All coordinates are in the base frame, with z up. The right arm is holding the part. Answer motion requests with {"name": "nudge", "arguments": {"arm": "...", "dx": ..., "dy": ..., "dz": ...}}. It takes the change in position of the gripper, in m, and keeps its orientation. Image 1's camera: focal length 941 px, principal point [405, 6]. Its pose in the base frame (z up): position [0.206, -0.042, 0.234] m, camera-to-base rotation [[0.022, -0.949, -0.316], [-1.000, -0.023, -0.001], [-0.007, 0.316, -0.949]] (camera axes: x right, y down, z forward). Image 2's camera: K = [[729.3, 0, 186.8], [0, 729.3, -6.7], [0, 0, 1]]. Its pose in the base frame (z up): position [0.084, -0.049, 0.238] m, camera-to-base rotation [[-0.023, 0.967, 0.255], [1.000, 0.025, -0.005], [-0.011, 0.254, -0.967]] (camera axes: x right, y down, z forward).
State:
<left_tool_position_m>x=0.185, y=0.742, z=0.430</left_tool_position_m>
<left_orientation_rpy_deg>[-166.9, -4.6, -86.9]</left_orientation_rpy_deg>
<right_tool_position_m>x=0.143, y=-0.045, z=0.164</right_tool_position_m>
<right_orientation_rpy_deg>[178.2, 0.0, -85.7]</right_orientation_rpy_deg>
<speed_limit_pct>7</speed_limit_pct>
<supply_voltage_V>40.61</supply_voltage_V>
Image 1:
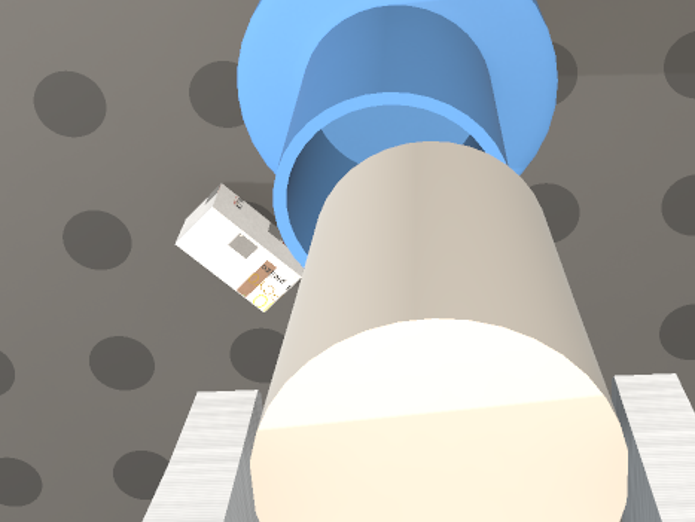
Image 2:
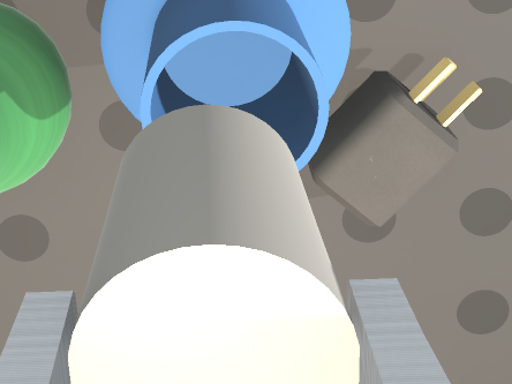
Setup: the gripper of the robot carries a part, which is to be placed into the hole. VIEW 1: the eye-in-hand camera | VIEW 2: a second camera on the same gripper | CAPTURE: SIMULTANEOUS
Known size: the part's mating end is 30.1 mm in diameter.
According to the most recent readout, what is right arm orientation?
[178.2, 0.0, -85.7]

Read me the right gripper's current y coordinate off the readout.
-0.045

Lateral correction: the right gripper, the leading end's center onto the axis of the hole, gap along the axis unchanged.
{"name": "nudge", "arguments": {"arm": "right", "dx": -0.005, "dy": 0.005, "dz": 0.000}}

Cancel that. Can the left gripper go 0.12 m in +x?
{"name": "nudge", "arguments": {"arm": "left", "dx": 0.120, "dy": 0.000, "dz": 0.000}}
